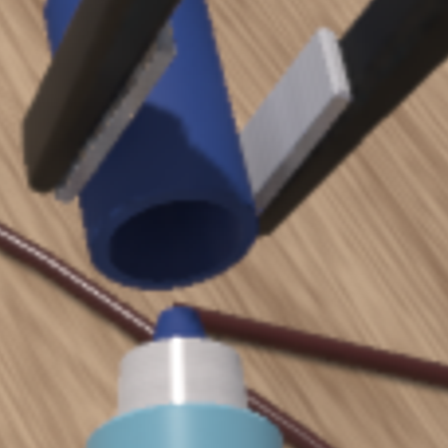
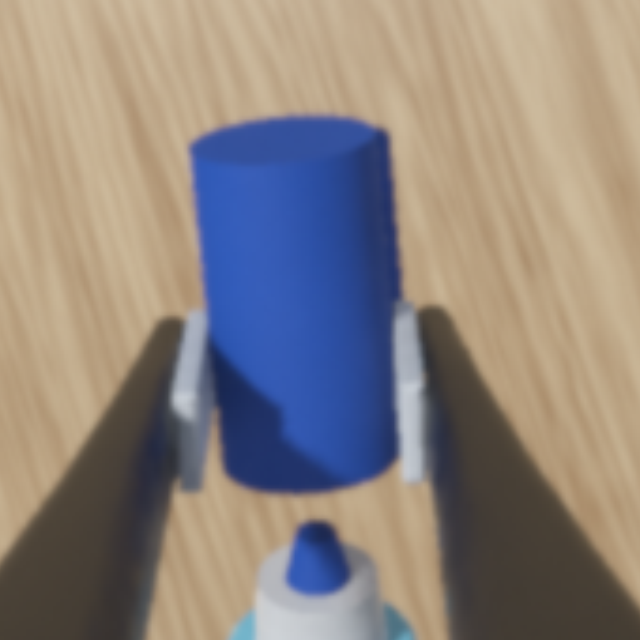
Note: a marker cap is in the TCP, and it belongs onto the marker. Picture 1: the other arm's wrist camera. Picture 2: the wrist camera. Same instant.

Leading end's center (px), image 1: (174, 241)
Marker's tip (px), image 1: (178, 315)
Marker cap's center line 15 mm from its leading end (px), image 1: (148, 118)
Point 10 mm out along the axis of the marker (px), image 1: (174, 219)
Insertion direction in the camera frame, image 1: [0.06, 0.90, -0.44]
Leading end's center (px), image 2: (312, 459)
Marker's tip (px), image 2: (316, 531)
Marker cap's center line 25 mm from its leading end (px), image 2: (287, 191)
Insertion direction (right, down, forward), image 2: [0.04, 0.92, 0.39]
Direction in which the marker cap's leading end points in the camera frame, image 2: [0.09, 0.97, 0.21]
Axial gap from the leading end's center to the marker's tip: 7.6 mm
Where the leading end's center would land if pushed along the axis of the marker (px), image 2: (316, 530)
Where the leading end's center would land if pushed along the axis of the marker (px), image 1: (178, 315)
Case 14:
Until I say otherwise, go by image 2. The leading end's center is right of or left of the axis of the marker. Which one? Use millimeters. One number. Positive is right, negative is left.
0.0
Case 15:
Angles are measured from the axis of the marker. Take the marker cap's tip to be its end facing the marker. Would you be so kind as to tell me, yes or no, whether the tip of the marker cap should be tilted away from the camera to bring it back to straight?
Yes
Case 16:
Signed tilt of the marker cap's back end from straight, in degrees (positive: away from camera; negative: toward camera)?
+11.3°
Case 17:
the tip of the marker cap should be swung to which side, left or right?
left
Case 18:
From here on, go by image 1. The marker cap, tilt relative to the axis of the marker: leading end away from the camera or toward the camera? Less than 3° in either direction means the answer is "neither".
Toward
